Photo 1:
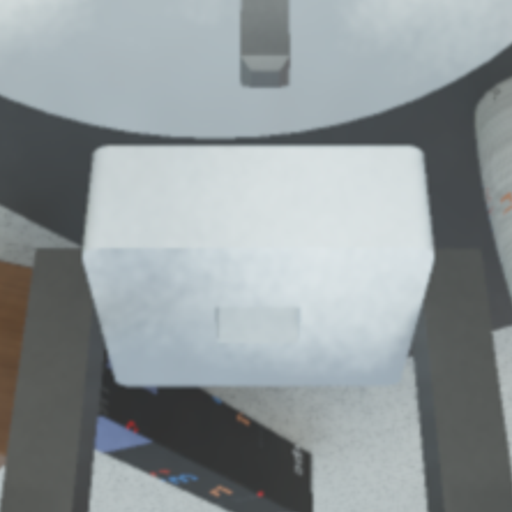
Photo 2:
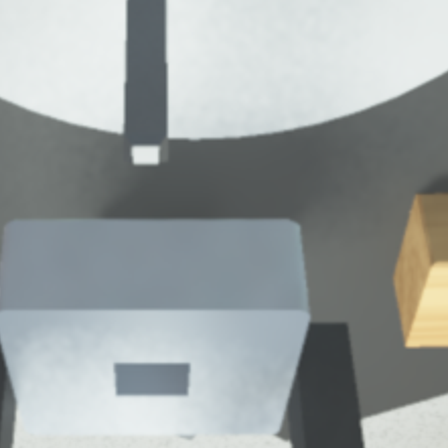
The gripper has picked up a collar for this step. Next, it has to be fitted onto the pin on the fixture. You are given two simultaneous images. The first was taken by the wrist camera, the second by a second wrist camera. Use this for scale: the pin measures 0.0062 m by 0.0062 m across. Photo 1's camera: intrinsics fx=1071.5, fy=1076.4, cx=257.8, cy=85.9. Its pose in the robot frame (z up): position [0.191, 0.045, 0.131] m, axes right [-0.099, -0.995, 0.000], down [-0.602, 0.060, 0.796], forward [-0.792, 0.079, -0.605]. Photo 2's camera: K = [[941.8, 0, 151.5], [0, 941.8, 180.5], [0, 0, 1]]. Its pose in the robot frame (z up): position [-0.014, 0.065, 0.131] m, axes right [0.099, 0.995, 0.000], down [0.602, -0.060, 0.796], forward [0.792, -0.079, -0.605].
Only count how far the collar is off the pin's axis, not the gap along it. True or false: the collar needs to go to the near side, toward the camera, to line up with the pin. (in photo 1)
False

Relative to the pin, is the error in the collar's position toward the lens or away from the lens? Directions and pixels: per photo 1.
Toward the lens

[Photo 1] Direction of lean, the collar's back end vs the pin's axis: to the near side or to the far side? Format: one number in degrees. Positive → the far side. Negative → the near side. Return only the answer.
0

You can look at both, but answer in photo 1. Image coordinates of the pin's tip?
[265, 79]

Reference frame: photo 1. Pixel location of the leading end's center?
[258, 228]

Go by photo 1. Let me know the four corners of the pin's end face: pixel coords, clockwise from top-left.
[250, 70], [279, 70], [278, 87], [251, 87]

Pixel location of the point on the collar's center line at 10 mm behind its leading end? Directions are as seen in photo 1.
[258, 311]

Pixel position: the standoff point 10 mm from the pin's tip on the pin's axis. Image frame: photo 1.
[265, 146]

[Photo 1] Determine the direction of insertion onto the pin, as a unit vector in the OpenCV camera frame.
[0.00, -0.80, 0.60]

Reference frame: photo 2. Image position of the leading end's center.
[152, 294]

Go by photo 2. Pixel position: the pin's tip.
[145, 154]

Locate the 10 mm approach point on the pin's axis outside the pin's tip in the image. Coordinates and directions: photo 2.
[145, 214]

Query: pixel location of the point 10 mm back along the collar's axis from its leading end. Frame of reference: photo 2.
[152, 368]

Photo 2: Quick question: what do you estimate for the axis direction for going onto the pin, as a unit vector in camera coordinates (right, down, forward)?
[0.00, -0.80, 0.60]

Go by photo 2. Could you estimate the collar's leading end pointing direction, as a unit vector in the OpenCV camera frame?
[0.00, -0.80, 0.60]

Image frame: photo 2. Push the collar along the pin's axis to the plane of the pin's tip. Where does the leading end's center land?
[152, 159]

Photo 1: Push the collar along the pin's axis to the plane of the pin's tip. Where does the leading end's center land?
[258, 74]
